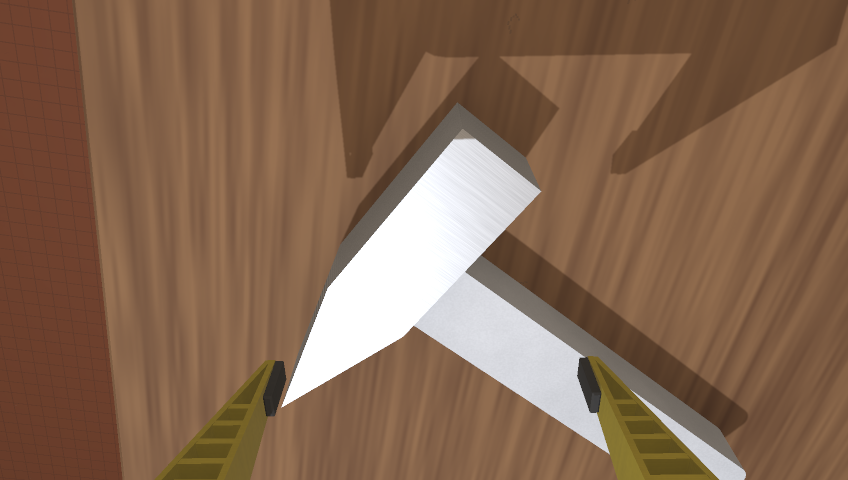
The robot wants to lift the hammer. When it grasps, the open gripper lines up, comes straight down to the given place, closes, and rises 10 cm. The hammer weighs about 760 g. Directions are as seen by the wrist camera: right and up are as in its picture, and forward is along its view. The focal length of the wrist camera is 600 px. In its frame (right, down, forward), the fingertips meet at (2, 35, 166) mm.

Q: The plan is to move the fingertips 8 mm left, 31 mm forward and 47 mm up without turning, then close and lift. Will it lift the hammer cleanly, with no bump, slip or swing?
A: No.

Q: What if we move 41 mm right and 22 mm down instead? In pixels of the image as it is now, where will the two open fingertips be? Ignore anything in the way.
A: (432, 450) and (725, 447)

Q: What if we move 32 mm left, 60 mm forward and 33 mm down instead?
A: (238, 421) and (453, 419)

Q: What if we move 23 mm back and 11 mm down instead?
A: (263, 435) and (602, 431)

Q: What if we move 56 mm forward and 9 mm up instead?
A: (320, 314) and (539, 311)
